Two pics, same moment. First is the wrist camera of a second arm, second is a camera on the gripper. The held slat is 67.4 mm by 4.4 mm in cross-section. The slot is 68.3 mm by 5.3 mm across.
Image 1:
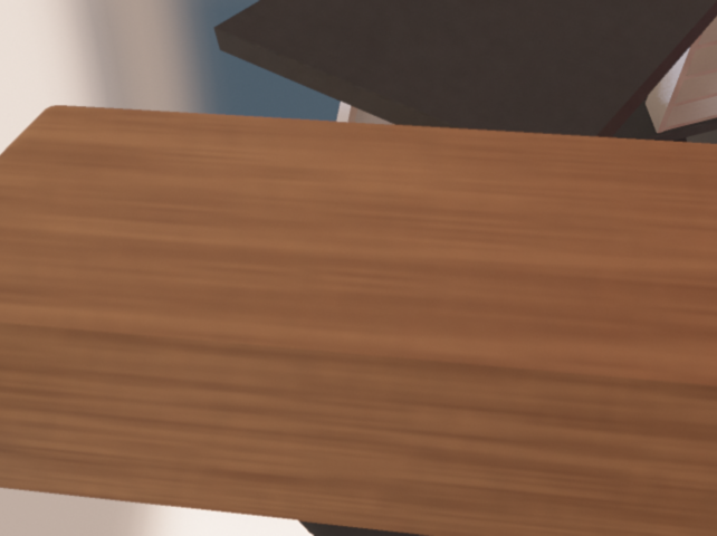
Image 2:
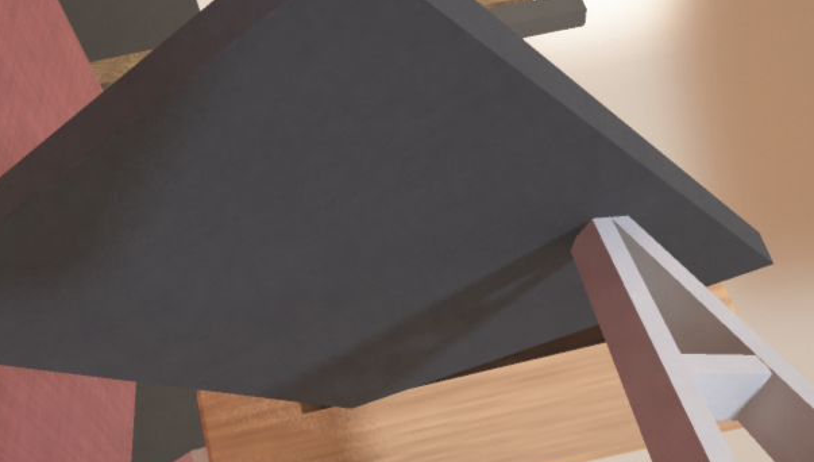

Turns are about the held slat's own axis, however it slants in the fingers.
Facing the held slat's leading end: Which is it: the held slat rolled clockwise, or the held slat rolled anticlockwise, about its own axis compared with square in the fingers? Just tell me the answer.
Clockwise
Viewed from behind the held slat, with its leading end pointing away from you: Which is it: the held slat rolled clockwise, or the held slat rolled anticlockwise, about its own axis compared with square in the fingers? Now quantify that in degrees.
Anticlockwise, 12.4°
